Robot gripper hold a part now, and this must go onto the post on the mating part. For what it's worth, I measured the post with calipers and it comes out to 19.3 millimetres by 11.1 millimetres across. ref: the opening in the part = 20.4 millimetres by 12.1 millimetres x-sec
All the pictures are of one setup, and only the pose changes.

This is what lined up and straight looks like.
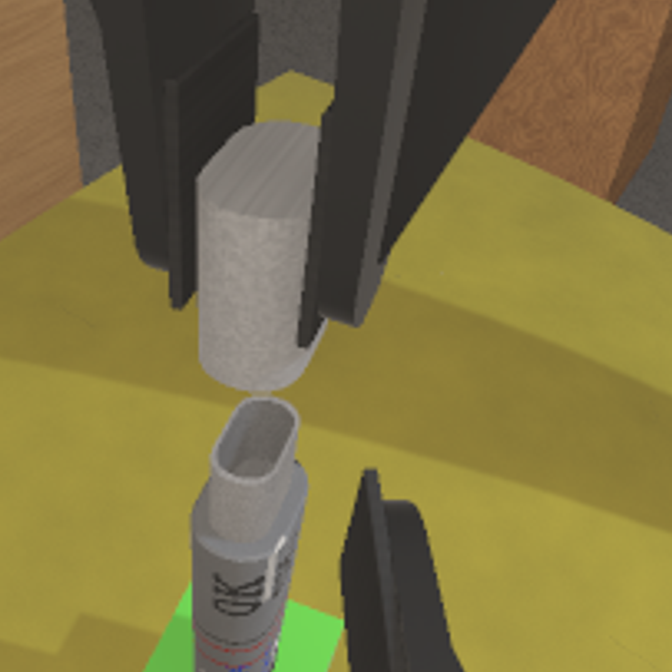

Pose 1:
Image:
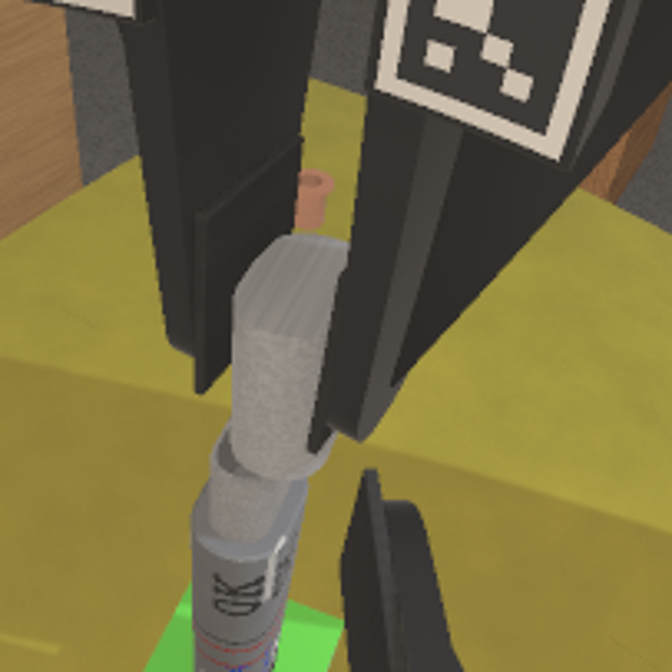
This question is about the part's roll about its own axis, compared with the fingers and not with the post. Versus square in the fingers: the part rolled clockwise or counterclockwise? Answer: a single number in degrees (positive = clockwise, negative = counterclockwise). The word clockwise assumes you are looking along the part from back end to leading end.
-10

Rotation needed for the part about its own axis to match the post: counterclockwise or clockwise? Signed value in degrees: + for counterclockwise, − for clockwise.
-1

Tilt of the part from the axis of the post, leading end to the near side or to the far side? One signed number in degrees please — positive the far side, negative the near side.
-2

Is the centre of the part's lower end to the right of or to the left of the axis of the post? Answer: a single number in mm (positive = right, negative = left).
5.1

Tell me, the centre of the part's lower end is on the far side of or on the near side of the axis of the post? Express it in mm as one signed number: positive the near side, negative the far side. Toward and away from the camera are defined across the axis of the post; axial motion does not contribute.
1.4

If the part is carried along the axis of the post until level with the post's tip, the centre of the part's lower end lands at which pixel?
(286, 448)

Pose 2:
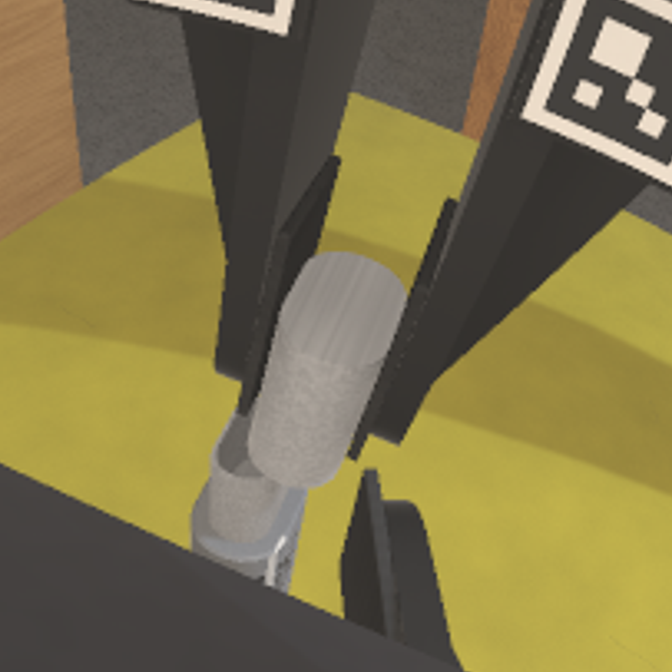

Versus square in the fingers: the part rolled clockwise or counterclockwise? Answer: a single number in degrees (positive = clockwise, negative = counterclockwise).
0

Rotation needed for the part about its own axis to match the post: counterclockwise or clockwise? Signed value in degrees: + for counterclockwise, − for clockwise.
-1

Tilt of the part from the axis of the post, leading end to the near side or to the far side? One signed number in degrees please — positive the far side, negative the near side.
1

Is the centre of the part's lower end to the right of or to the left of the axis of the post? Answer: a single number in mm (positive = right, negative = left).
7.4

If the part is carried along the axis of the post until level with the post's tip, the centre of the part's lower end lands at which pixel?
(302, 441)

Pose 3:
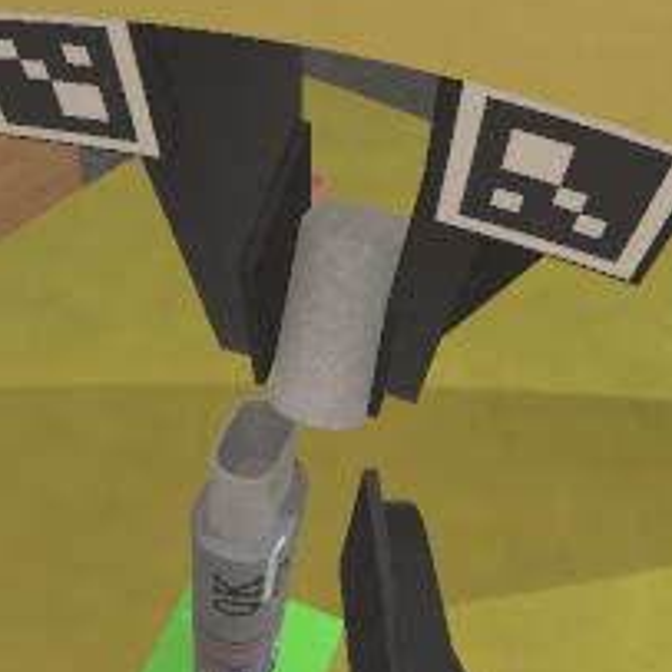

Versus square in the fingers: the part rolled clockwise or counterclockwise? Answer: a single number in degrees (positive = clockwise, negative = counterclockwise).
0

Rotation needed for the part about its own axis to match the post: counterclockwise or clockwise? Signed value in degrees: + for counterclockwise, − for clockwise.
-3

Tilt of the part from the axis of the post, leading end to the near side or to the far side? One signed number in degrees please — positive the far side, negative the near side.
-21

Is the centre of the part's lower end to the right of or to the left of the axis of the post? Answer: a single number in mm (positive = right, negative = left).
9.7

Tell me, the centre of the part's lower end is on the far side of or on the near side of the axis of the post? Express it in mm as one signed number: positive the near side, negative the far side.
-2.0

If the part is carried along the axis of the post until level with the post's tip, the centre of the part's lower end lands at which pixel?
(316, 436)

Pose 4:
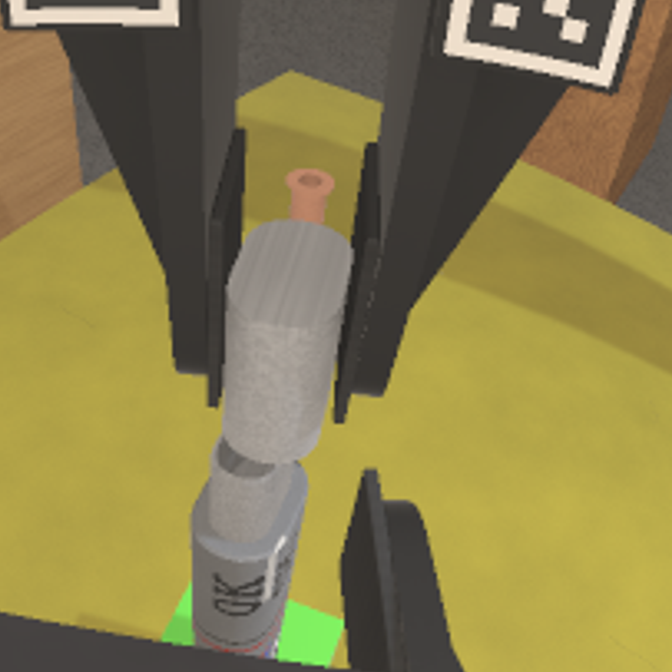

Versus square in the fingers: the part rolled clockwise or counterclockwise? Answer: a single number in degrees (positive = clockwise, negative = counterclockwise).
7

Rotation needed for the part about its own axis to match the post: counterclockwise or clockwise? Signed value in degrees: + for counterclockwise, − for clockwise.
-8

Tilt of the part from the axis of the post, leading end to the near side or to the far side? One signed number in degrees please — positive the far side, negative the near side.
0

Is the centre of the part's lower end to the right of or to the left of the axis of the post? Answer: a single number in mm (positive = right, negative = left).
2.9

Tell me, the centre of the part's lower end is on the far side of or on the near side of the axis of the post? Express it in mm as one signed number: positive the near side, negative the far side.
-1.6

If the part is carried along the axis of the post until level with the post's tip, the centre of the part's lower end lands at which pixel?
(274, 432)

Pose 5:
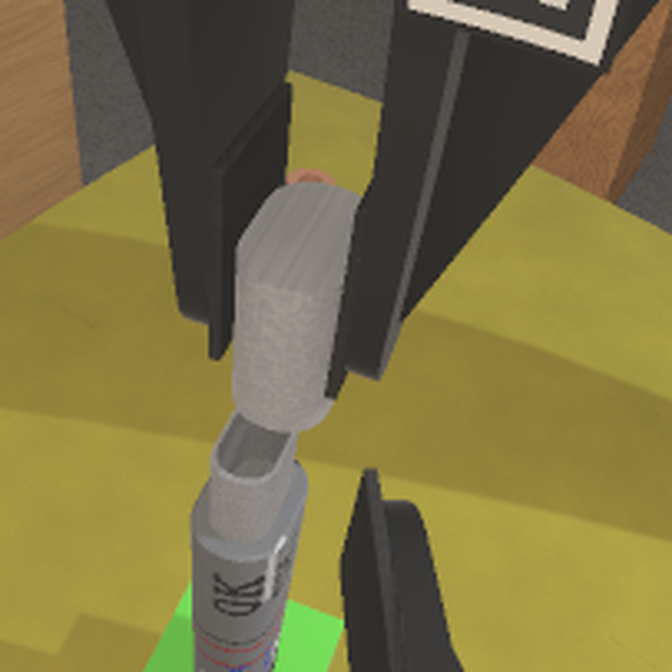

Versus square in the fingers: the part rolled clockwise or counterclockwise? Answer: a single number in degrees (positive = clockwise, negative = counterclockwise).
0

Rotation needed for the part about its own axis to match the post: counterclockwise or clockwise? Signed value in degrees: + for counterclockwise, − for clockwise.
0

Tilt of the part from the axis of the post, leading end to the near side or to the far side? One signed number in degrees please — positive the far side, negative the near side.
3

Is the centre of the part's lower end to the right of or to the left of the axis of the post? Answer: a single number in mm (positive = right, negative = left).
4.6

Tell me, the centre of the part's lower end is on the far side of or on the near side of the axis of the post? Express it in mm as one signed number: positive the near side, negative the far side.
-3.2

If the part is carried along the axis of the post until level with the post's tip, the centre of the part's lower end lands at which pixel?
(286, 426)
